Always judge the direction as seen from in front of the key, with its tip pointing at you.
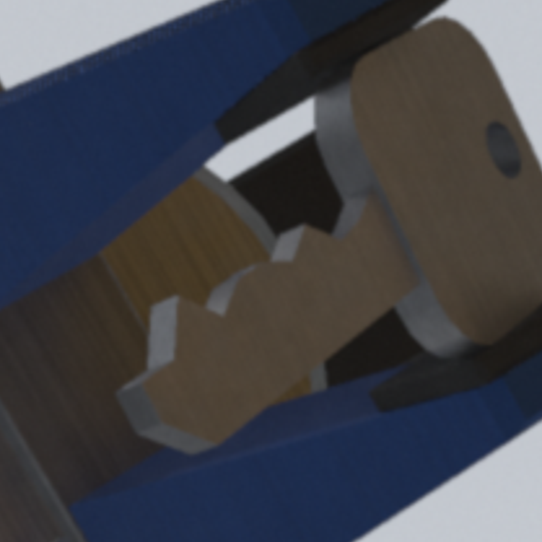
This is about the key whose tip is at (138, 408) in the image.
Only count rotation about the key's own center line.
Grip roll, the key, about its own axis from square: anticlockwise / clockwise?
clockwise
